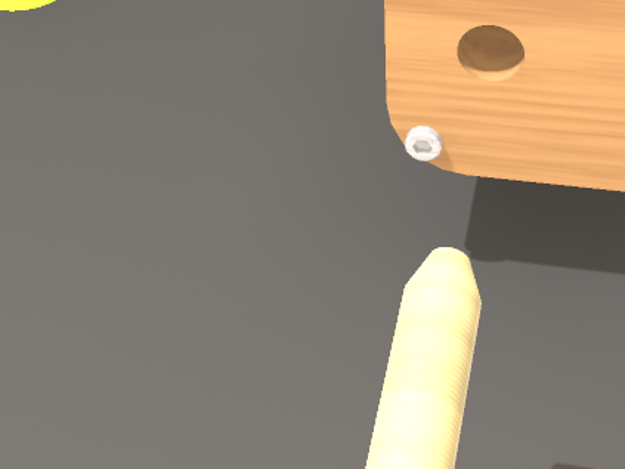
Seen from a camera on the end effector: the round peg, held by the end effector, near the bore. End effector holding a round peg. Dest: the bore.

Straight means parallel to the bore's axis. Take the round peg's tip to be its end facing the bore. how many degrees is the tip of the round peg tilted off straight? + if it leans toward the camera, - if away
+12°
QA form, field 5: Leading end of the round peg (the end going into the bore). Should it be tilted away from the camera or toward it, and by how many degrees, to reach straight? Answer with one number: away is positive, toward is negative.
12°
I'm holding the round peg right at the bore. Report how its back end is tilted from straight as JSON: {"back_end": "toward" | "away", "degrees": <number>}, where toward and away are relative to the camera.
{"back_end": "away", "degrees": 12}
